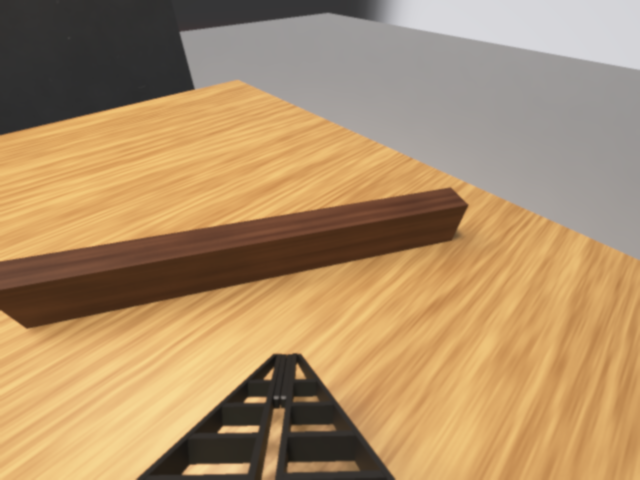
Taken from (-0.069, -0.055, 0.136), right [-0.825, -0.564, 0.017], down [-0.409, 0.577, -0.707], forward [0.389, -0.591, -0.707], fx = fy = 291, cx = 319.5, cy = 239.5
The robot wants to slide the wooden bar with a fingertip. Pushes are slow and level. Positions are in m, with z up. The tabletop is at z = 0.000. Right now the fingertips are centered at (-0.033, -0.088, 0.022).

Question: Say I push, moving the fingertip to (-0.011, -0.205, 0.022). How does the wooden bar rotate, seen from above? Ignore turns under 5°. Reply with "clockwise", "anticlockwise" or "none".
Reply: anticlockwise

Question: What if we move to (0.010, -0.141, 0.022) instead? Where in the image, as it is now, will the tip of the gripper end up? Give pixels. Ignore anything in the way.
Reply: (286, 237)

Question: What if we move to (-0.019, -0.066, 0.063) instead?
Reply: (184, 332)

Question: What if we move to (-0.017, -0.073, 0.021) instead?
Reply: (231, 368)

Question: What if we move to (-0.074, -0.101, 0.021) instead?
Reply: (397, 395)
